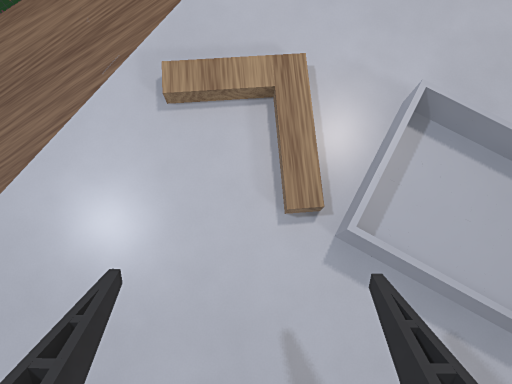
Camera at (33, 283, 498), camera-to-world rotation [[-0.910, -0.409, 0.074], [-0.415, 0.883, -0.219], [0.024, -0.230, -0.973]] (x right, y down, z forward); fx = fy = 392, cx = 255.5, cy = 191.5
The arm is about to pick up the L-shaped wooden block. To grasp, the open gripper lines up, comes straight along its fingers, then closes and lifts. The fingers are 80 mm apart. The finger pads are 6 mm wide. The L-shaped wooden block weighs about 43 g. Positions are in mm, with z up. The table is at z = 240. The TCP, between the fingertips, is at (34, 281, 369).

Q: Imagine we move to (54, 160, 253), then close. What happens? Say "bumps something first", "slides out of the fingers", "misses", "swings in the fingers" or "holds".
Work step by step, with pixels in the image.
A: Open fingertips: (235, 101) and (352, 104)
Their height above the table: 13 mm
Way in: clear.
The fingers overlap it by 6 mm from their tips.
Width at the pads: 24 mm
Once gripped, the pads press on it about 5° from head-on.
Weight: about 43 g
Center of mass: (263, 110)
The pads can hold that.
Answer: holds

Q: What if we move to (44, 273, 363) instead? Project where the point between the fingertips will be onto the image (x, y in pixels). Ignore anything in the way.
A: (228, 244)

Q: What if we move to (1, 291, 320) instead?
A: (305, 334)

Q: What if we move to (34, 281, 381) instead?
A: (246, 277)

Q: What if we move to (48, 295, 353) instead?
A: (192, 299)

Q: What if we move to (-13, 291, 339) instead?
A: (346, 356)

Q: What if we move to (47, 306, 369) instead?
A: (173, 336)

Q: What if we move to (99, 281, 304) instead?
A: (125, 223)
